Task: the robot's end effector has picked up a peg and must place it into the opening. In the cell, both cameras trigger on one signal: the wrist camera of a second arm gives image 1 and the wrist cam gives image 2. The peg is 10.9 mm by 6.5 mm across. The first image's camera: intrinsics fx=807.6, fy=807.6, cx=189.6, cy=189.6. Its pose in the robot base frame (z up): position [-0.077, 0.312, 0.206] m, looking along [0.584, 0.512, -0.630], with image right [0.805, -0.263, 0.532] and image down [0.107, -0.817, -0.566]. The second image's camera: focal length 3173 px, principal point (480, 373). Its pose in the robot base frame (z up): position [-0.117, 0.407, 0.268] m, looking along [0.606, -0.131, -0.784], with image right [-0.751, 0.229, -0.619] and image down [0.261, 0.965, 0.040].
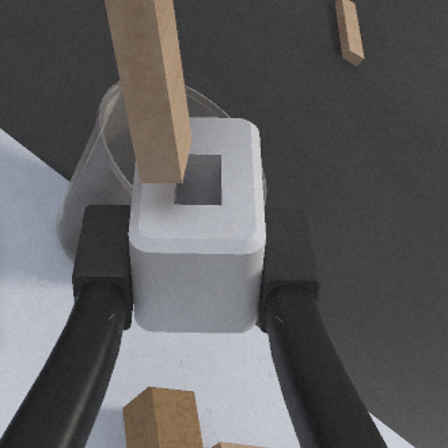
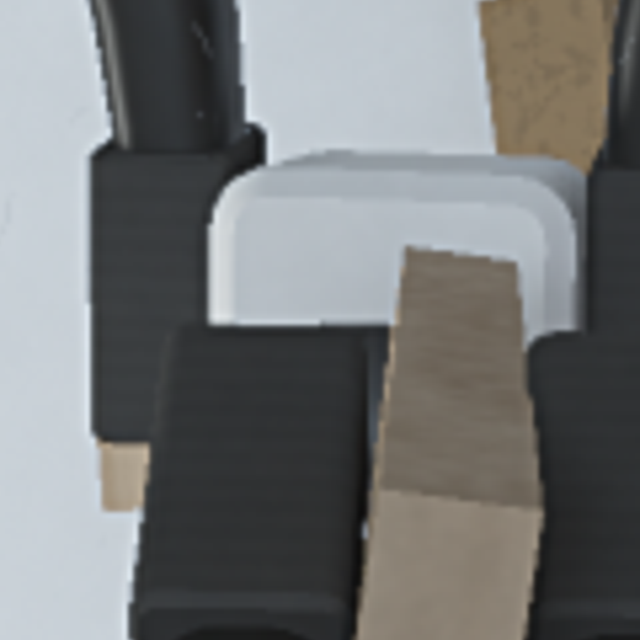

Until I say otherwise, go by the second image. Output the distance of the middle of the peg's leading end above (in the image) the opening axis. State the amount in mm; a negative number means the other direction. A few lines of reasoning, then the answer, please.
Leading end at (447, 346), opening at (383, 425)
Gap along the axis ≈ 9.7 mm
Pushed straight in, it lands at (467, 329)
Its miss has a component of 97.6 px toward the top of the picture
Scale that way ≈ 16.47 px/mm
Offset = 97.6 / 16.47 = 5.9 mm
So: 5.9
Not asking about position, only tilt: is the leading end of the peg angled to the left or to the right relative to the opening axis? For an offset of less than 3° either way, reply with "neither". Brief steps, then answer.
Leading end at (447, 346)
50 mm back along its center line: (442, 584)
If it were straight, that would be at (300, 478)
The difference has a component of 140.1 px to the right
At about 23.82 px/mm, that's 140.1 / 23.82 = 5.9 mm
Its rear end leans asin(5.9 / 50) = 7° that way, so its leading end points to the left
So: Left
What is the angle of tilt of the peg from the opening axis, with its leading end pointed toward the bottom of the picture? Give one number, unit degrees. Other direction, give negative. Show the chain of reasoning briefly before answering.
Leading end at (447, 346)
50 mm back along its center line: (442, 584)
If it were straight, that would be at (300, 478)
The difference has a component of 106.2 px toward the bottom of the picture
At about 23.75 px/mm, that's 106.2 / 23.75 = 4.5 mm
Its rear end leans asin(4.5 / 50) = 5° that way, so its leading end points toward the top of the picture
So: -5
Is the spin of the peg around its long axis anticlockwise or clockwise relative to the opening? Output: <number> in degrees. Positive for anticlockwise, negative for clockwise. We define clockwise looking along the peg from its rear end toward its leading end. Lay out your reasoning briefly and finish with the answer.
Across its leading end, its midline runs from (391, 339) to (504, 354)
Matched to the opening, that would run from (390, 345) to (504, 348)
So it's rolled about 7° clockwise
So: -7
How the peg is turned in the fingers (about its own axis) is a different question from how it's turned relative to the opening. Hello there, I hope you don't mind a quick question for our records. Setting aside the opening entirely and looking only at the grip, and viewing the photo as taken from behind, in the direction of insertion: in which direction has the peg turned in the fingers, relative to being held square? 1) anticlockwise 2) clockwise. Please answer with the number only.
2
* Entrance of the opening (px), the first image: (198, 178)
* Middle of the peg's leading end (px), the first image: (167, 160)
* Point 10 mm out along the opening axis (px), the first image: (199, 134)
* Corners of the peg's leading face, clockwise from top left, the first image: (152, 140), (192, 139), (182, 183), (140, 183)
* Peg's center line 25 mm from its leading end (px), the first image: (143, 17)
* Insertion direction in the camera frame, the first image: [-0.01, 0.71, 0.71]
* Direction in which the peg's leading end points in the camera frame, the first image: [0.11, 0.76, 0.64]
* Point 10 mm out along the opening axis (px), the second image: (358, 448)
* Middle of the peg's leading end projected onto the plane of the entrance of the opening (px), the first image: (167, 203)
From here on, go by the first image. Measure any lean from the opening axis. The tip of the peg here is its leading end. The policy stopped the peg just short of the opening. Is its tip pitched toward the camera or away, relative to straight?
Its tip is pitched toward the camera.
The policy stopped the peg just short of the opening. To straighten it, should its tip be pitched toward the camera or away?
Its tip should be pitched away from the camera.
